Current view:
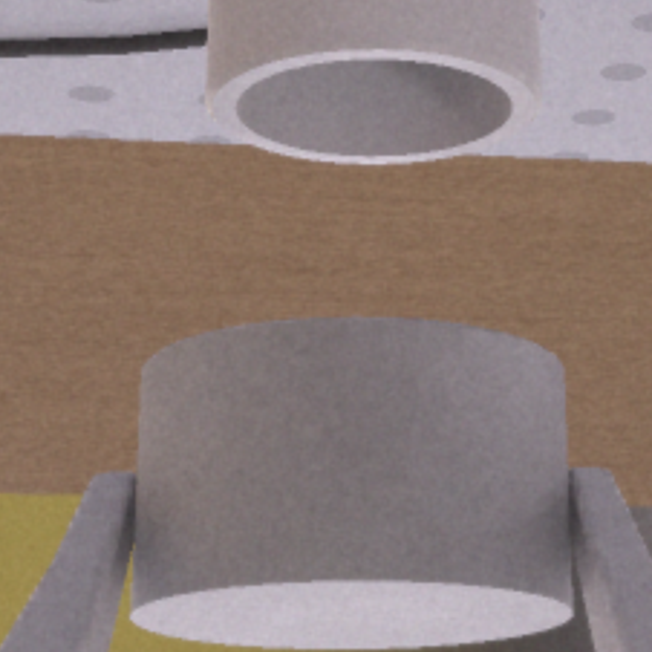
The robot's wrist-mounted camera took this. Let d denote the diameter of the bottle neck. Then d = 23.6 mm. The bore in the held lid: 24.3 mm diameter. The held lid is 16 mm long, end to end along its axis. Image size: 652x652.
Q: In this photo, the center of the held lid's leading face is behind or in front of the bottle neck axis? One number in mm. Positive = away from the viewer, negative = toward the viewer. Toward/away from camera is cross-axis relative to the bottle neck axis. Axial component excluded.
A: +0.9
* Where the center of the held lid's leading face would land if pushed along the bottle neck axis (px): (354, 115)
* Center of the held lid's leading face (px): (353, 372)

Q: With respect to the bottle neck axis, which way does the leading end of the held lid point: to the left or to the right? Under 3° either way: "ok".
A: ok
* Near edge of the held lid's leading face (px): (352, 315)
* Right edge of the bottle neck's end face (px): (535, 110)

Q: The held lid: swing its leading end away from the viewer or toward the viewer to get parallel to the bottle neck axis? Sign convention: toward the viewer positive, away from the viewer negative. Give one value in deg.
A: 0

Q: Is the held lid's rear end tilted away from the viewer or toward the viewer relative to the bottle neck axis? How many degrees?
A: 0°
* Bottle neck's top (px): (374, 110)
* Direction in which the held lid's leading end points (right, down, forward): [-0.01, -0.90, 0.43]
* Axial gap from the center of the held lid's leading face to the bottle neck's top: 18.3 mm
